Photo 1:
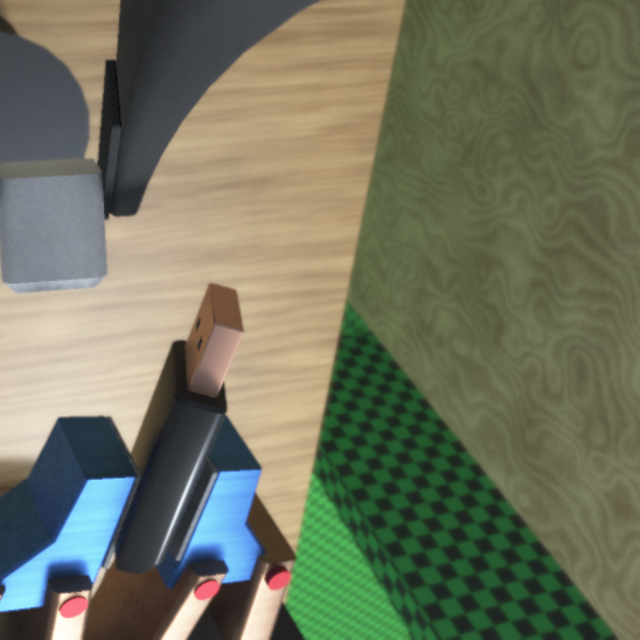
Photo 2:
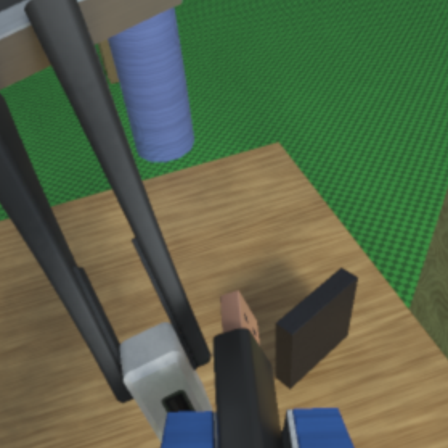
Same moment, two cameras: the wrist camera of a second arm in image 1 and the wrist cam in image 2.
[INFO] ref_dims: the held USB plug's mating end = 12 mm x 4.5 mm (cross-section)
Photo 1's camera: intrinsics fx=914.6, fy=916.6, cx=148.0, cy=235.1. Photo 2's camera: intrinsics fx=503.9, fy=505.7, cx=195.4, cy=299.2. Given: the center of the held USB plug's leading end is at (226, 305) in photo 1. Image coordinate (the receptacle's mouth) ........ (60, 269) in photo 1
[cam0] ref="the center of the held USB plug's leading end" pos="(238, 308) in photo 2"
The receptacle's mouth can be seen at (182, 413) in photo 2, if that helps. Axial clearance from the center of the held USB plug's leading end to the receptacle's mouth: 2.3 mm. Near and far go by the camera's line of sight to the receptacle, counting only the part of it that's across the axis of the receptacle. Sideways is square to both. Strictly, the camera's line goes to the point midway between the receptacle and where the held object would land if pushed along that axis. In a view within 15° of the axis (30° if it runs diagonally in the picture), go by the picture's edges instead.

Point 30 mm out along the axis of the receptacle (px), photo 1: (72, 441)
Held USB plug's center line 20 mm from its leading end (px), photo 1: (183, 413)
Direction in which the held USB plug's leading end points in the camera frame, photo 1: [0.30, -0.86, -0.42]
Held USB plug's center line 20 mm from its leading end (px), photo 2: (246, 384)
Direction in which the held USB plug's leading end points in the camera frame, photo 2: [-0.02, -0.74, 0.67]
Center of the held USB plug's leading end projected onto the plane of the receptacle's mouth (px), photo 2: (235, 304)
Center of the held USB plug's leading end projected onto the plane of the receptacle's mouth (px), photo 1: (225, 289)

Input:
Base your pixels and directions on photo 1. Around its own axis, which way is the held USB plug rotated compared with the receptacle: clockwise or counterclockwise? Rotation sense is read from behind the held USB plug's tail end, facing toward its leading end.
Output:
Counterclockwise

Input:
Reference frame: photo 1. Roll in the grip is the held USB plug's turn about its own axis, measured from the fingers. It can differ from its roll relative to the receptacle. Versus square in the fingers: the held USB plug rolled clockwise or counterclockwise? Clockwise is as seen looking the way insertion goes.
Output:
Counterclockwise

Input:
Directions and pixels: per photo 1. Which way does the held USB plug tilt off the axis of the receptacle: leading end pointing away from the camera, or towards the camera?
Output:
Towards

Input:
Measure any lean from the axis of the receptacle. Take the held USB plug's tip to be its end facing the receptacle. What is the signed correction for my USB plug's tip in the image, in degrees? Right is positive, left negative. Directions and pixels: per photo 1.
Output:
-19°

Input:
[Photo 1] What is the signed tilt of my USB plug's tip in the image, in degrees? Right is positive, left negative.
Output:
19°

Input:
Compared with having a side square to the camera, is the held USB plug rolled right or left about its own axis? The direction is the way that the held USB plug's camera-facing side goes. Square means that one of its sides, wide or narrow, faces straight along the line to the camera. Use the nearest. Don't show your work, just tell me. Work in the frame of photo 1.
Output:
Right

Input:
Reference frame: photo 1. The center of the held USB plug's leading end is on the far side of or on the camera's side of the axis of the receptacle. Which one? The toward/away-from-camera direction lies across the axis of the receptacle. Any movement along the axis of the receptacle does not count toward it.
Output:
Camera's side

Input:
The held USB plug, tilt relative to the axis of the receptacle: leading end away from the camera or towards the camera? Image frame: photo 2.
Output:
Towards

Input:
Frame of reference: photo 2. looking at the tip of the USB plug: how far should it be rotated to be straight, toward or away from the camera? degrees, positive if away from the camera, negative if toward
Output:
+19°
